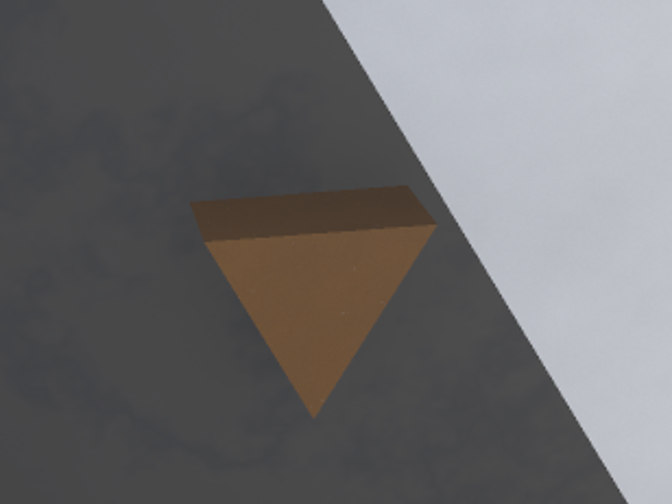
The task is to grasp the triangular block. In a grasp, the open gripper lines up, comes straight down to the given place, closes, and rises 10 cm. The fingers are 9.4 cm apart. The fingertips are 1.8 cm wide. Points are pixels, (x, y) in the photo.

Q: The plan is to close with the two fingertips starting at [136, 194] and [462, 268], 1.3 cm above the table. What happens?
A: It's held firmly, and lifts cleanly.
